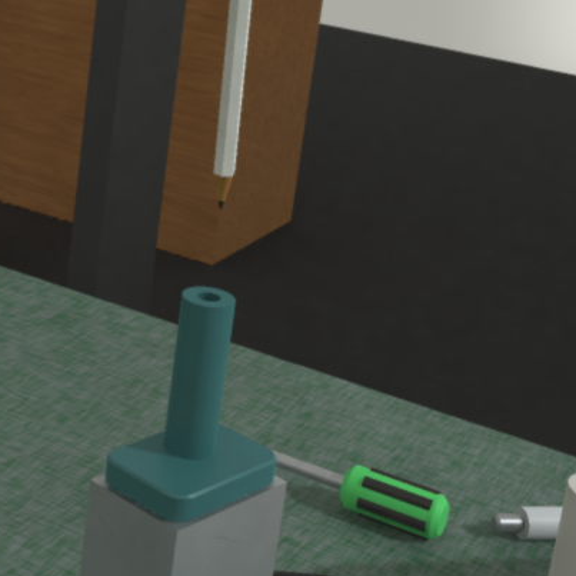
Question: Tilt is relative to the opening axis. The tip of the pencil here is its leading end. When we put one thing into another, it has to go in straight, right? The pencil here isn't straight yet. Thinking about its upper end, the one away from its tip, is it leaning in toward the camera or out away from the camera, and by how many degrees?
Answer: In toward the camera, 6 degrees.

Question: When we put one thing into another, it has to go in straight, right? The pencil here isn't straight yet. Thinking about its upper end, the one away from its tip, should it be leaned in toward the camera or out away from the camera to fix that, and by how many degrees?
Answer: Out away from the camera, 6 degrees.

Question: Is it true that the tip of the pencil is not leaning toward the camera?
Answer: Yes

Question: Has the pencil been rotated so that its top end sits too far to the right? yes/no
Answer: no

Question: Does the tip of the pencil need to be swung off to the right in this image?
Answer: No.

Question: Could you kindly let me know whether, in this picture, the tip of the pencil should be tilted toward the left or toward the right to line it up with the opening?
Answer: The tip should be tilted toward the left.
